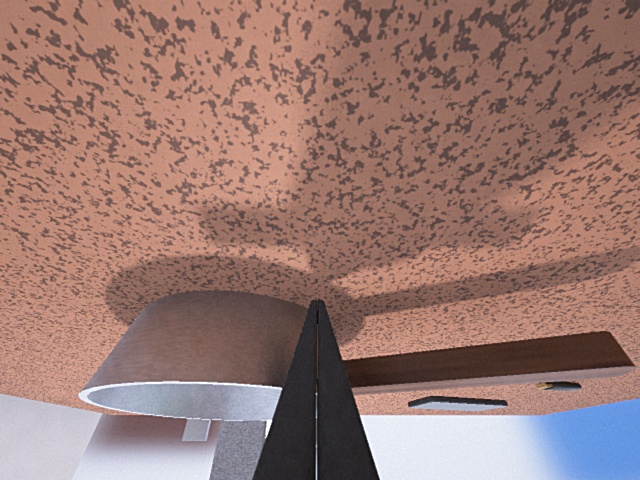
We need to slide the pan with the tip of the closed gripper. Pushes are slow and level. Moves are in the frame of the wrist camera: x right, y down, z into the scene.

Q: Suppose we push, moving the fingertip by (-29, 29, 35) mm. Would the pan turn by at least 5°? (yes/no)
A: no
